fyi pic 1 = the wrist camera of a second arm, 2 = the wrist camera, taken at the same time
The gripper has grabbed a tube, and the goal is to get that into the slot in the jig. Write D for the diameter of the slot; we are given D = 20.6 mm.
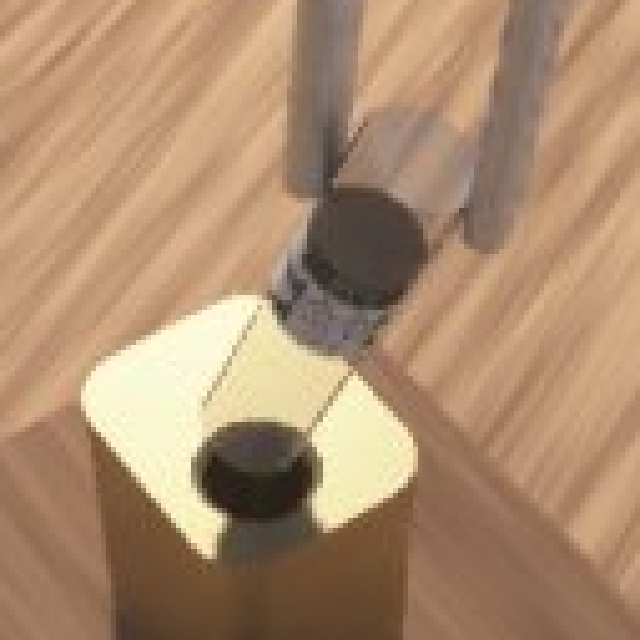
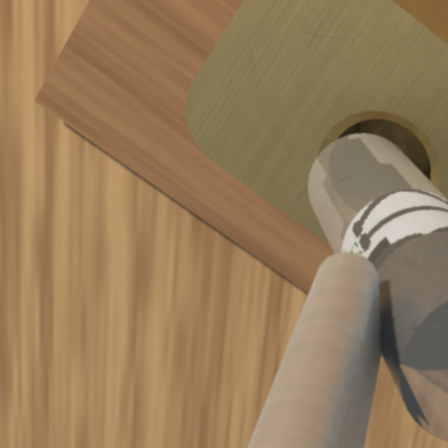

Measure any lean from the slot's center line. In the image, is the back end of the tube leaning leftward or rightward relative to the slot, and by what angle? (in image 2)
Rightward, 22°

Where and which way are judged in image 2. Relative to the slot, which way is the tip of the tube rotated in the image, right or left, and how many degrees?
Left, 22 degrees

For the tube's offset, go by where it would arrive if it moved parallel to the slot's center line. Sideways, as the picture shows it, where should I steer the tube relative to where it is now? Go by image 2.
Further right

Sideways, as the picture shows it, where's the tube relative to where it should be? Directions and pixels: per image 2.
Too far left

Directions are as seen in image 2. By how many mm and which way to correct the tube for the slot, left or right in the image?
1.5 mm right

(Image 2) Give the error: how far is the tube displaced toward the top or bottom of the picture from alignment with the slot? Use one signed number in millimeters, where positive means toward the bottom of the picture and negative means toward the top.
-0.6 mm

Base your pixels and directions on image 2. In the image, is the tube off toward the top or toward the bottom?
Top
